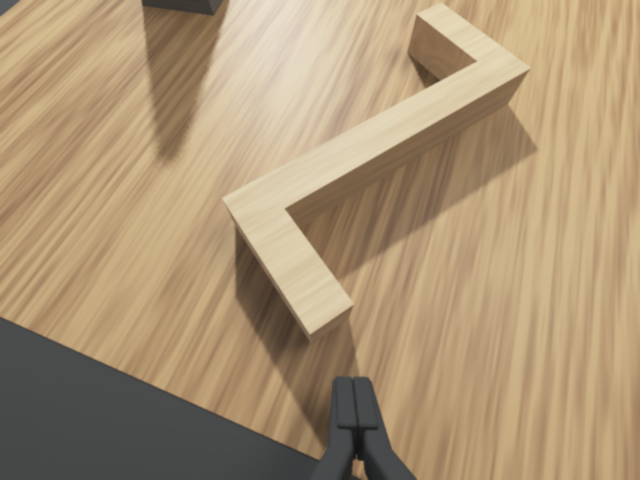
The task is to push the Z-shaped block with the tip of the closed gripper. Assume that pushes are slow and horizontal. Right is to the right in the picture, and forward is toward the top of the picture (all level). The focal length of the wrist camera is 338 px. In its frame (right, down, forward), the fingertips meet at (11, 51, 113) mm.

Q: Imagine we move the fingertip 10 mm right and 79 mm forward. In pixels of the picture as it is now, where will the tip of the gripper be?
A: (367, 191)

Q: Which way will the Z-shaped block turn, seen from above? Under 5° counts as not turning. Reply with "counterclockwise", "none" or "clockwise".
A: none

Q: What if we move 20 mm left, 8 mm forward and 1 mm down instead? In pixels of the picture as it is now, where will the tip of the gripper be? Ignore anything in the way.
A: (293, 368)
